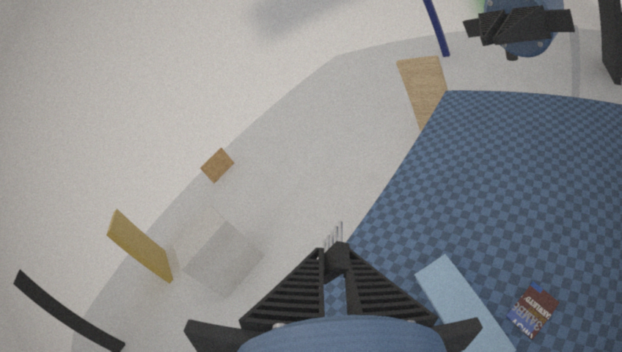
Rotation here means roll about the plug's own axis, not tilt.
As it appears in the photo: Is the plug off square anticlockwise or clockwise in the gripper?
clockwise
